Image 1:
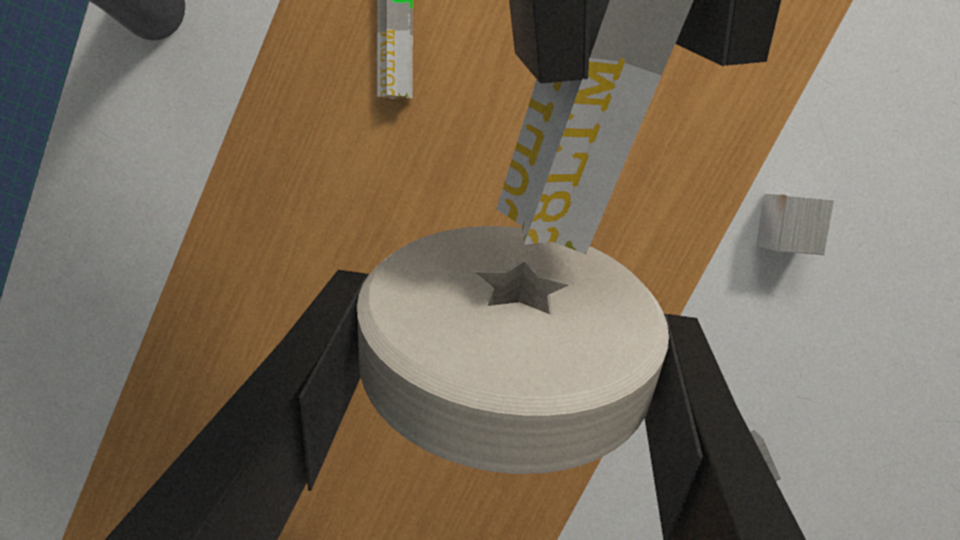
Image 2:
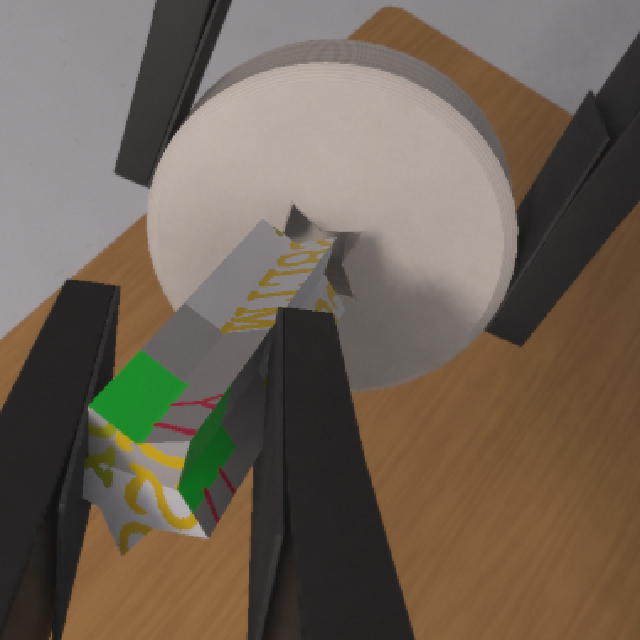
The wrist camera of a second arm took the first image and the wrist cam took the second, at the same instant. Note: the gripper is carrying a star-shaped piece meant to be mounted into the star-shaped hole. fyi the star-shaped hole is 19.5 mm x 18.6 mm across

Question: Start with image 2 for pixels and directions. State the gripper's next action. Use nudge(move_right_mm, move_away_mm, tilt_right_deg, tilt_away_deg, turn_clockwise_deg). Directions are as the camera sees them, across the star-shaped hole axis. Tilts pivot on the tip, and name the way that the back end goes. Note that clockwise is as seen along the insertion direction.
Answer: nudge(2.0, 5.7, 10, 2, 14)
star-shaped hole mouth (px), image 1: (521, 285)
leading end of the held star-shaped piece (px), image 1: (546, 225)
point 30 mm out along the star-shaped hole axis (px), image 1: (541, 144)
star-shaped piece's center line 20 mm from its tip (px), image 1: (584, 122)
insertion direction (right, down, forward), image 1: [-0.08, 0.84, 0.53]
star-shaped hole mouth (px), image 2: (307, 260)
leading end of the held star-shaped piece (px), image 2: (290, 274)
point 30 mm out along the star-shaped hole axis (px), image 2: (283, 354)
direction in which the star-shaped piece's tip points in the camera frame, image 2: [0.41, -0.36, 0.84]
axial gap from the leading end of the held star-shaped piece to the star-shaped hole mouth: 16.8 mm
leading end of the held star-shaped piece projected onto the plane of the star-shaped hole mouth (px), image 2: (303, 227)
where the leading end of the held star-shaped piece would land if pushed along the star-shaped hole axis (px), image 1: (534, 302)

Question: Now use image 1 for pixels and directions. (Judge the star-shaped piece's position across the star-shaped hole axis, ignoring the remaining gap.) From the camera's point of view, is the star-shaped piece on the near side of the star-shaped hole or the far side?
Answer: The near side.
